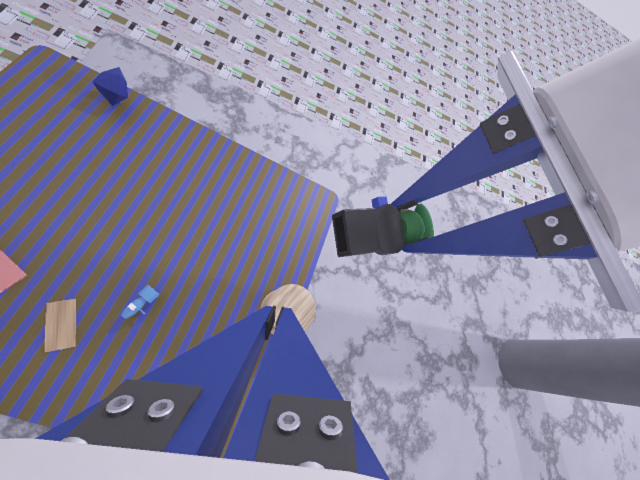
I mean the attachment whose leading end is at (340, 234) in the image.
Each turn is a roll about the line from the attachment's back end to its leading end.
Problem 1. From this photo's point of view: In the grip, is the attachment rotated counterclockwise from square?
no

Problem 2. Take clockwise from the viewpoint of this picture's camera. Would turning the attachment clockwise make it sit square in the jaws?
no
